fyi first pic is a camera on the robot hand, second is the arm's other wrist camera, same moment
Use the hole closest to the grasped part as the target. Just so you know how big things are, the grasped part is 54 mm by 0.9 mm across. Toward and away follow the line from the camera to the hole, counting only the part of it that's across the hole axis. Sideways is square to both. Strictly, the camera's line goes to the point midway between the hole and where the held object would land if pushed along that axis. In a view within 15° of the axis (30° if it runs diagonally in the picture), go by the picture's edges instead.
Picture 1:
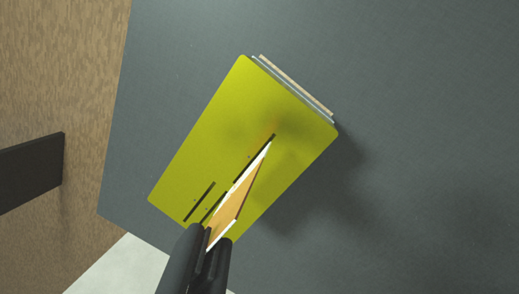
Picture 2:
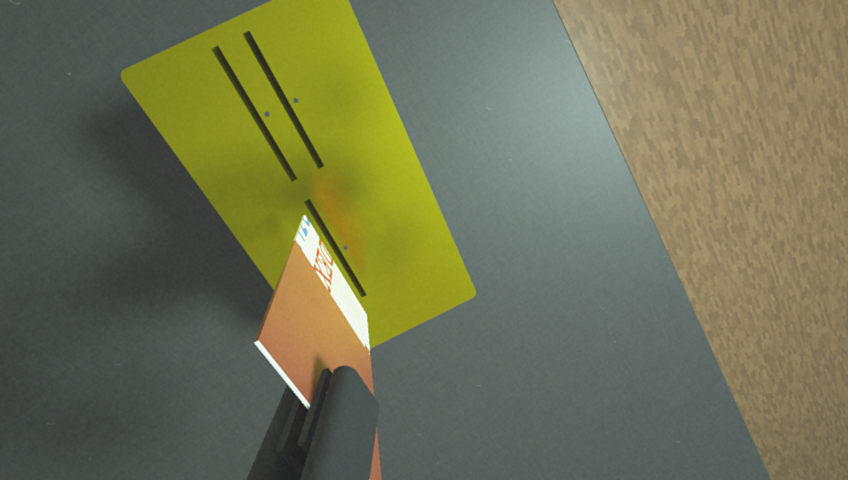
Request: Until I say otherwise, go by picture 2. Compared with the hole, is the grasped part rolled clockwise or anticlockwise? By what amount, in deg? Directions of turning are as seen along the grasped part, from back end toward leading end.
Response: 0 degrees
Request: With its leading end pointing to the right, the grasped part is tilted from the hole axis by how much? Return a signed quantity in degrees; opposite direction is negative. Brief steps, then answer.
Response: Leading end at (337, 268)
50 mm back along its center line: (332, 335)
If it were straight, that would be at (333, 335)
The difference has a component of 0.5 px to the left
At about 3.33 px/mm, that's 0.5 / 3.33 = 0.2 mm
Its back end leans asin(0.2 / 50) = 0° that way
Answer: 0
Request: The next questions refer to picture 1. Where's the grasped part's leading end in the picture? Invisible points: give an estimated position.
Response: (248, 169)
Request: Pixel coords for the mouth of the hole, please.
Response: (253, 160)
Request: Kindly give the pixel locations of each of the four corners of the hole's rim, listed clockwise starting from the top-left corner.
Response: (273, 132), (276, 135), (234, 184), (232, 182)
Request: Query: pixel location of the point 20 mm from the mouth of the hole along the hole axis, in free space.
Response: (247, 170)
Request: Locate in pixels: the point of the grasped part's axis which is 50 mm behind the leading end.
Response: (225, 208)
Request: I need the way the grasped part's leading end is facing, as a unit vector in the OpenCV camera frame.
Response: [0.18, -0.32, 0.93]
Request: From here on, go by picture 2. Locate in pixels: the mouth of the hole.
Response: (337, 251)
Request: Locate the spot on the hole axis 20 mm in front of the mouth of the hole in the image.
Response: (336, 268)
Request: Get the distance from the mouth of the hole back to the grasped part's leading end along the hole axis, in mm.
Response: 18.7 mm
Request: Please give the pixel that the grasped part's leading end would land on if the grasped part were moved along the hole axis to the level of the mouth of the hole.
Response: (337, 252)
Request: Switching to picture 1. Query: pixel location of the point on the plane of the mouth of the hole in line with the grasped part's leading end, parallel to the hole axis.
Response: (253, 159)
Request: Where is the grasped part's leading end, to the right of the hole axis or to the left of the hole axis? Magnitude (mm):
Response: right, 0.1 mm
